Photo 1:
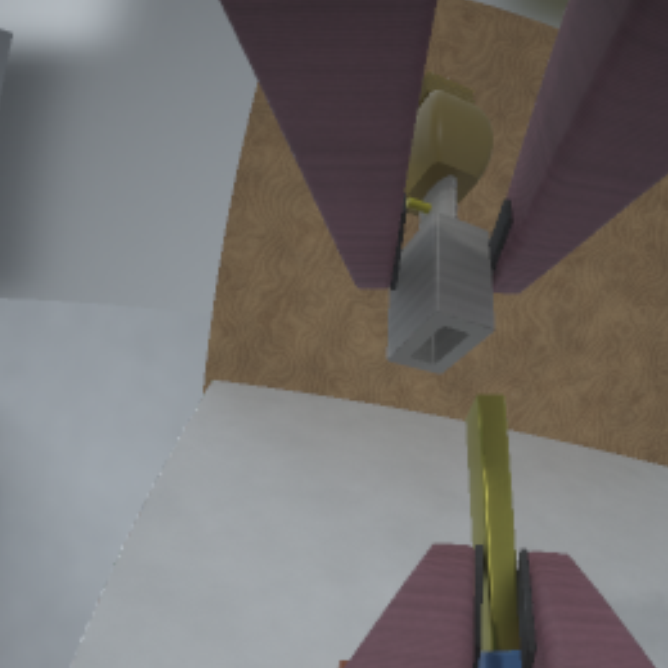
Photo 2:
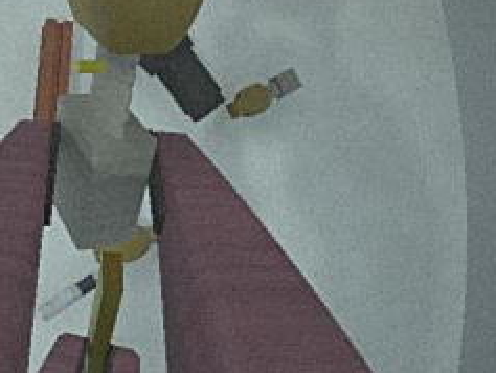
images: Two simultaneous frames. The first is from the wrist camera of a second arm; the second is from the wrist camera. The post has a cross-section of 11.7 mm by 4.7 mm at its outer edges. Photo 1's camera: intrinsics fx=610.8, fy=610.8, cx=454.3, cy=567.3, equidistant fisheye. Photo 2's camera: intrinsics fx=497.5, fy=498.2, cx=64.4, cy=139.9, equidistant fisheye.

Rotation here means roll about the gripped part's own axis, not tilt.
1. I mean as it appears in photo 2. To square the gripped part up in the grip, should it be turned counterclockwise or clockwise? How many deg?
clockwise, 22.4°

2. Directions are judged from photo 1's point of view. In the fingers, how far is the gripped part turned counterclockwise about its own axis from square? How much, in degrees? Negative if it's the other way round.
-22.4

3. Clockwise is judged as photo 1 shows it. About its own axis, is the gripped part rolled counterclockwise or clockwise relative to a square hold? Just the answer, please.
clockwise

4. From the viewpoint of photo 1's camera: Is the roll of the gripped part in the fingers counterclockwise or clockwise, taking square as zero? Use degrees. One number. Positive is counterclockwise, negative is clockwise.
-22.4
